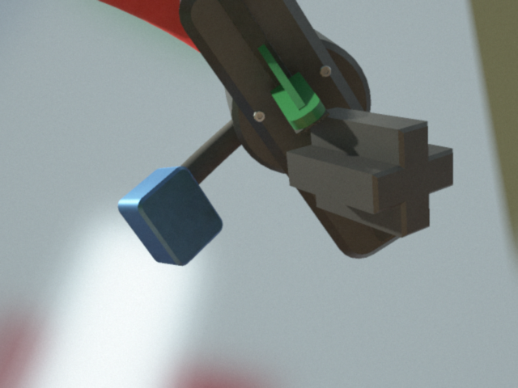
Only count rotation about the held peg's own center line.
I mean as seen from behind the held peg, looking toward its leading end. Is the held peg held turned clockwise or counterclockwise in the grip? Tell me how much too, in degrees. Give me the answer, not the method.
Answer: Counterclockwise, 27.1 deg
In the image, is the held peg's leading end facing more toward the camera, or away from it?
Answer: Toward
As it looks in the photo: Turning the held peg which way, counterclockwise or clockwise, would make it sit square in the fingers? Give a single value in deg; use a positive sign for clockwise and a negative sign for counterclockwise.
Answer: -27.1
